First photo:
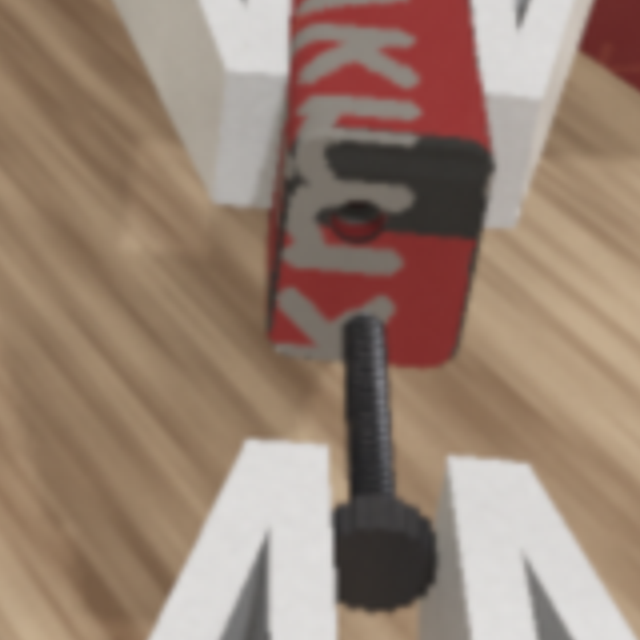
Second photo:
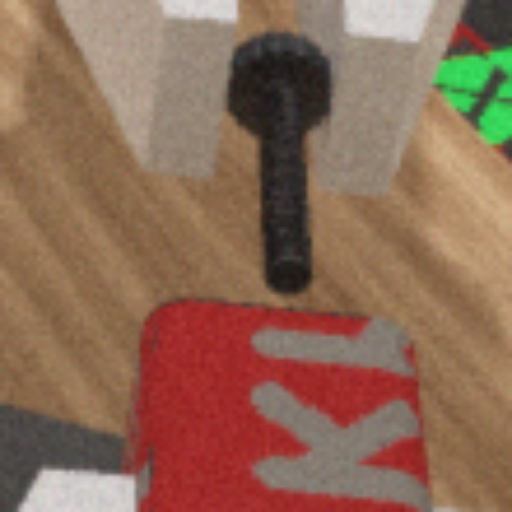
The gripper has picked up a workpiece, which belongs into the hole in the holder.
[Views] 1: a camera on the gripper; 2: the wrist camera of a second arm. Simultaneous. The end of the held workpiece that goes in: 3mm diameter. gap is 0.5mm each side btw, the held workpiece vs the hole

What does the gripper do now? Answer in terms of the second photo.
It's lined up and straight, so guide it straight in.
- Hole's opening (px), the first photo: [358, 221]
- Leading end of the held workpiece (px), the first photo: [363, 328]
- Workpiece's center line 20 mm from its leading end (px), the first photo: [374, 549]
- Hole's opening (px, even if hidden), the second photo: [295, 412]
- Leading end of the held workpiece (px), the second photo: [288, 278]
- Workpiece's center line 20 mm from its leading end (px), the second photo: [278, 89]
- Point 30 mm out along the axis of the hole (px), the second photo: [279, 104]
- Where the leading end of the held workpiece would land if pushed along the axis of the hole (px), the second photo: [295, 412]
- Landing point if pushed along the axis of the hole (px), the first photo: [358, 221]
